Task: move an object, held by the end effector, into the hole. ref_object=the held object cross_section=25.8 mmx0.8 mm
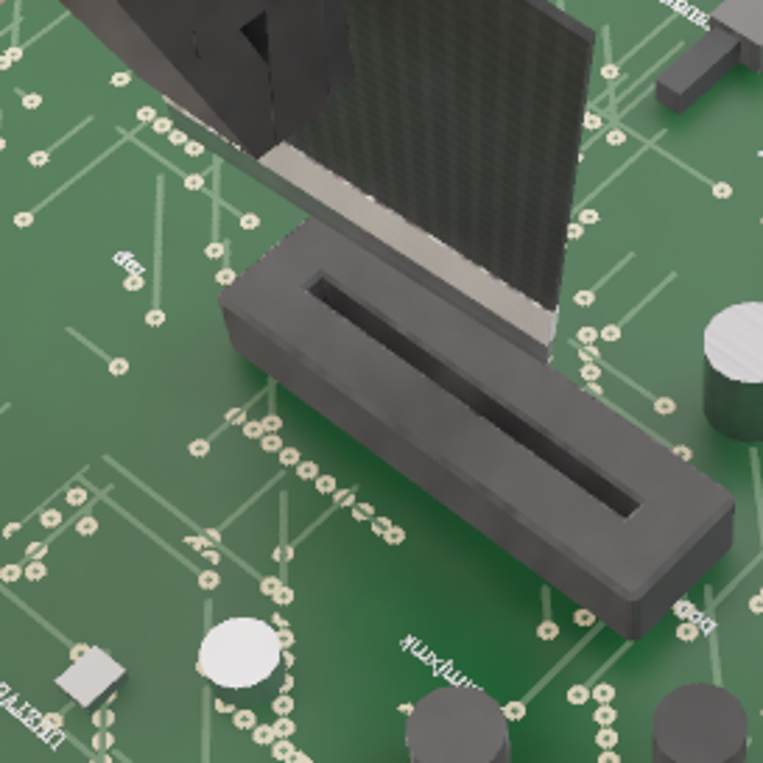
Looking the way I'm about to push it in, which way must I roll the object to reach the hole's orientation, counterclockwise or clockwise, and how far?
Clockwise, 9°.
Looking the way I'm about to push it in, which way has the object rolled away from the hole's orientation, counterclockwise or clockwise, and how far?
Counterclockwise, 9°.
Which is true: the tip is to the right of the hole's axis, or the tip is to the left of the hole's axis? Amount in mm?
Left, 4.6 mm
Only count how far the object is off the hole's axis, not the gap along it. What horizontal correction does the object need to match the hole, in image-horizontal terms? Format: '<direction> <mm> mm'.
right 4.6 mm
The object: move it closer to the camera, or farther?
Closer
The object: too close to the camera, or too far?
Too far
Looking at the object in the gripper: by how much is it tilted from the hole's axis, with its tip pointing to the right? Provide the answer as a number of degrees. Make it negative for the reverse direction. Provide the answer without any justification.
-1
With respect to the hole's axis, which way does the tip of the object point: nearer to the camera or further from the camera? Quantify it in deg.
Further, 23°
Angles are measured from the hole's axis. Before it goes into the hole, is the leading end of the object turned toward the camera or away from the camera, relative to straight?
away
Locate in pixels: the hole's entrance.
(468, 391)
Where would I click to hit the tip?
(364, 242)
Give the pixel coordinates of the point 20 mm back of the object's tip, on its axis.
(344, 109)
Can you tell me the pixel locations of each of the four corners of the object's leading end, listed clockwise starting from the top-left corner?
(186, 120), (547, 351), (540, 362), (179, 131)
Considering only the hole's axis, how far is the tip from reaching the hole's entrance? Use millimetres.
6.5 mm
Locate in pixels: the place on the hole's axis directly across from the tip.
(458, 322)
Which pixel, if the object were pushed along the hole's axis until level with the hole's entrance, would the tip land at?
(378, 312)
